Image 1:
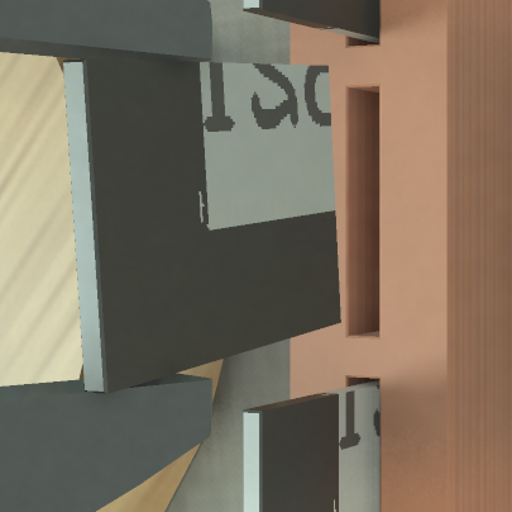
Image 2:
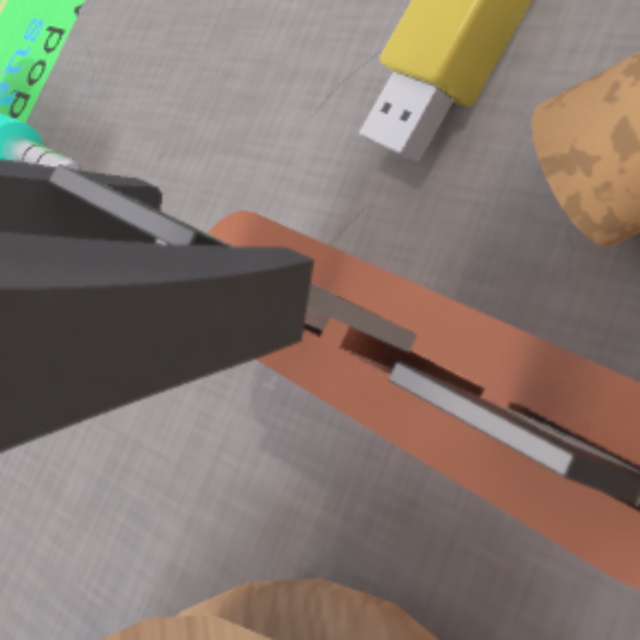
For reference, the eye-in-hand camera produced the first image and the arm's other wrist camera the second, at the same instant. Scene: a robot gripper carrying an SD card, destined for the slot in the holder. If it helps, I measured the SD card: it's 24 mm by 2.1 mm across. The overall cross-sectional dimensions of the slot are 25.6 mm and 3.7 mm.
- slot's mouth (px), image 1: [363, 211]
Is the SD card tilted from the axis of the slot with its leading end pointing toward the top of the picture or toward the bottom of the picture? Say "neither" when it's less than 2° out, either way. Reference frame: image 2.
neither
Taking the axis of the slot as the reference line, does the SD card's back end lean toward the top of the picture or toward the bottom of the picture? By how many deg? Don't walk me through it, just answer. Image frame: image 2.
0°
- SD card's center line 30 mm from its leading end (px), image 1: [103, 225]
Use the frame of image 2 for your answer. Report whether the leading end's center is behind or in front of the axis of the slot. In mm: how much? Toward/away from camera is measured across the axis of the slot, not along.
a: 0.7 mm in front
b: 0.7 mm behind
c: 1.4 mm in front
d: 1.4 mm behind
d
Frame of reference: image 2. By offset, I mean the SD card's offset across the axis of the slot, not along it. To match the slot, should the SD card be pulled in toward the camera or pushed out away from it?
Pulled in
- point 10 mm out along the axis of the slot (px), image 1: [309, 211]
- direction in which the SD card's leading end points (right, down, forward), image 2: [0.50, 0.34, 0.80]
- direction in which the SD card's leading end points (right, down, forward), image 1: [0.36, -0.09, 0.93]
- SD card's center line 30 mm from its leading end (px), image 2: [134, 212]
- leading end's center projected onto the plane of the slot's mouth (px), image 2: [410, 339]
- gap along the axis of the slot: 11.8 mm
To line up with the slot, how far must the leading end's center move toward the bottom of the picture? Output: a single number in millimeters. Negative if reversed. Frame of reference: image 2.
3.1
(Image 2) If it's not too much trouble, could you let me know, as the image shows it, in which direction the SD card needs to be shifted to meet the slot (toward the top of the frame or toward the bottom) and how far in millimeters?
Toward the bottom of the frame, 3.1 mm
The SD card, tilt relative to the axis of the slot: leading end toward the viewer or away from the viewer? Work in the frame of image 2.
away
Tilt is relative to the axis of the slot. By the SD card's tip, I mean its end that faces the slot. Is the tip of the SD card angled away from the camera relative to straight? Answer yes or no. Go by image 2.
yes
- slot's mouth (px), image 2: [406, 365]
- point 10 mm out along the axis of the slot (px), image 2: [349, 341]
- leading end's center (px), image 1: [326, 195]
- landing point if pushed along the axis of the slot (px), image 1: [389, 197]
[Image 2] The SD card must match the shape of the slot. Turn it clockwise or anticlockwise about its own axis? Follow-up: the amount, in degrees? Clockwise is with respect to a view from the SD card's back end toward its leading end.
0°
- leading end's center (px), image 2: [343, 308]
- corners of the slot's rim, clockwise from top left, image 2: [351, 320], [483, 387], [469, 417], [338, 346]
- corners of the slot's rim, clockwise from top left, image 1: [347, 87], [379, 85], [379, 337], [347, 335]
